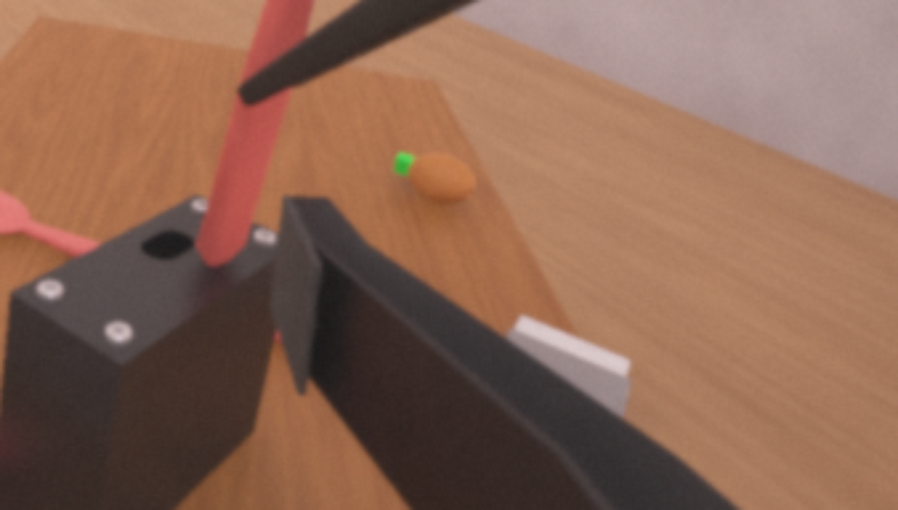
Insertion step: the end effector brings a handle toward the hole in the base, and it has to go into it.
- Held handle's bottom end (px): [217, 256]
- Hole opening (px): [167, 244]
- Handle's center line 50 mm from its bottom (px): [272, 62]
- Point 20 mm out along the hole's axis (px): [181, 163]
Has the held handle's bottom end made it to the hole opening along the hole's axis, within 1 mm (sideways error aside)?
Yes
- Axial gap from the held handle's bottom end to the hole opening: 0.7 mm
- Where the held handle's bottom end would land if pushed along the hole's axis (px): [216, 259]
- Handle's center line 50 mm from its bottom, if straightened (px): [258, 39]
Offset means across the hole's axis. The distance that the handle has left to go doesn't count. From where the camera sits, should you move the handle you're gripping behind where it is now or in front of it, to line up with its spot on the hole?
Behind
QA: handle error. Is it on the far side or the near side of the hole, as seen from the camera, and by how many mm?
Near side, 2.1 mm
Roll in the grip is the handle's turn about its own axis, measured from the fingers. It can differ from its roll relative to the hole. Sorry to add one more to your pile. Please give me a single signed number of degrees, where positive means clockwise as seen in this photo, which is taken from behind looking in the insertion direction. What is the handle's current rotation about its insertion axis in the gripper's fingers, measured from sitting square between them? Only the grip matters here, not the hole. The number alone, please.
11
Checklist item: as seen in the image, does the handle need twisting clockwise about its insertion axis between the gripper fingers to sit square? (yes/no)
No
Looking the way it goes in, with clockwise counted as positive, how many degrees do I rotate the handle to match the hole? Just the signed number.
-11
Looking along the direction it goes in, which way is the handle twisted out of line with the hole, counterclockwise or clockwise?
It's twisted 11° clockwise out of line.
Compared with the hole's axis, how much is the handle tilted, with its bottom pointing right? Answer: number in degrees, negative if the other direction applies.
-4
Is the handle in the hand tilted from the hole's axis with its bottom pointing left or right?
Left
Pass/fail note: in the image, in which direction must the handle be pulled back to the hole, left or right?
Left
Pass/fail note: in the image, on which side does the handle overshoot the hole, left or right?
Right
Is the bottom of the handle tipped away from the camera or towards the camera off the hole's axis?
Away
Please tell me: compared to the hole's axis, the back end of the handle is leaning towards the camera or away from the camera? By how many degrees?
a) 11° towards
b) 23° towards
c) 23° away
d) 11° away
a
